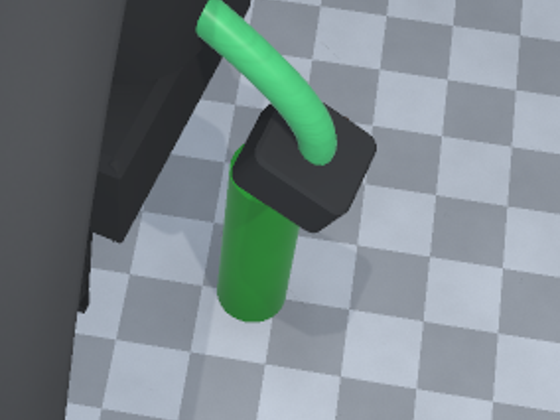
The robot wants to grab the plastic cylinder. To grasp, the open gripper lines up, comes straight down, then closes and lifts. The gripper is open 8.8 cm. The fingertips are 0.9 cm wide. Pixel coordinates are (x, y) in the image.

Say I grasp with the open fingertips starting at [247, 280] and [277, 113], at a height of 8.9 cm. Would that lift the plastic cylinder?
Yes
